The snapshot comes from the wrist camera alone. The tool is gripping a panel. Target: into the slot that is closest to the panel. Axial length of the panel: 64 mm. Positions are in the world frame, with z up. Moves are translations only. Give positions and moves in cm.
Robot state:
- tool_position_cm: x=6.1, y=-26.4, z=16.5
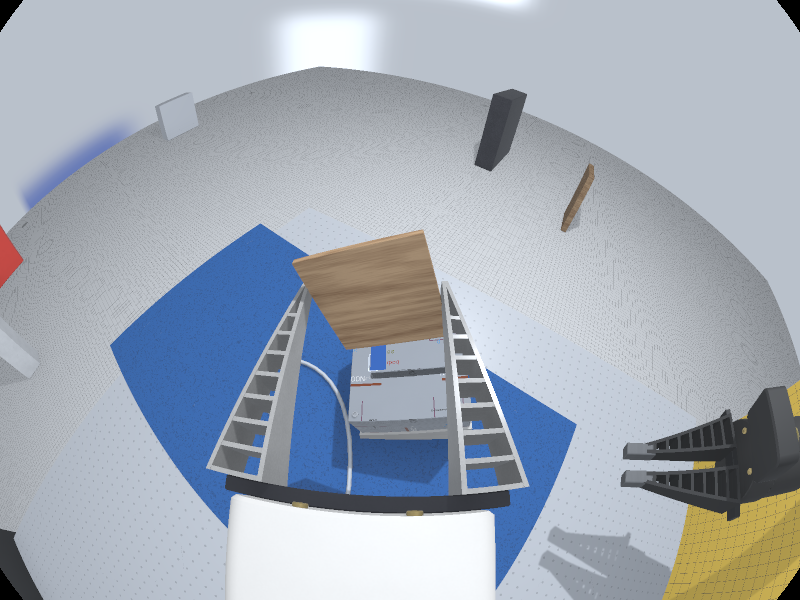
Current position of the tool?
x=6.1, y=-26.4, z=16.5

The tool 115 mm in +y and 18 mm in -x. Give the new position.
x=4.3, y=-14.9, z=16.5
